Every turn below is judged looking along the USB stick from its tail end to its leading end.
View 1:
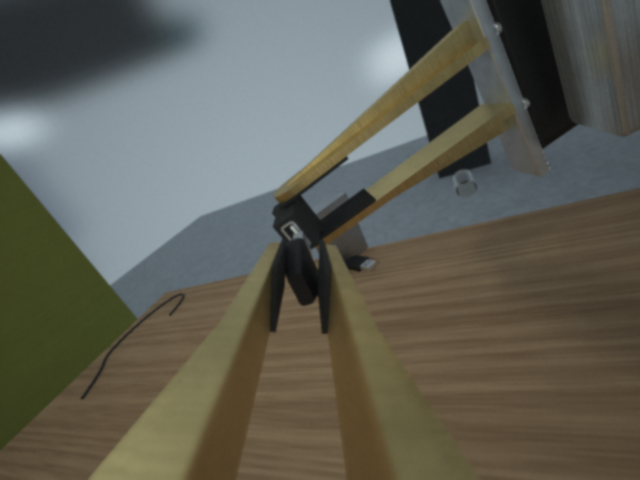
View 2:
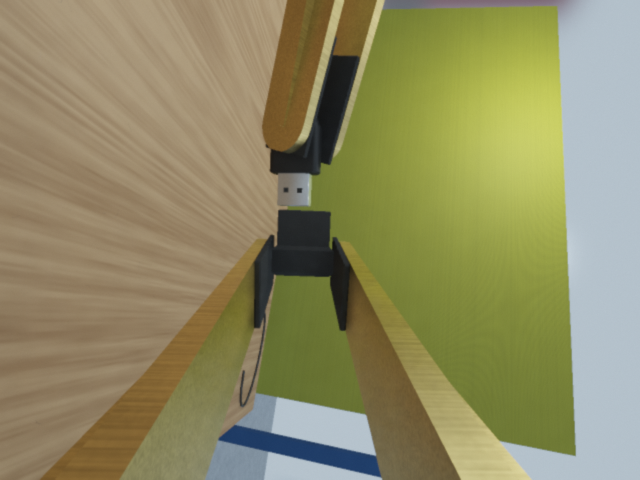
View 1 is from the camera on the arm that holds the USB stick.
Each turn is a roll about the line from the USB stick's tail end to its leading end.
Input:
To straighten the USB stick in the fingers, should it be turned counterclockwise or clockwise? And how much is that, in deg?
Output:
Clockwise, 25°

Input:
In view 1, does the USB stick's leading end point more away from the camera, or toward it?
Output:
Away

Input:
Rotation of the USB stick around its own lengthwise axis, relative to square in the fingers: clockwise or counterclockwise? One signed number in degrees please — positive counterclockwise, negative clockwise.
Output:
25
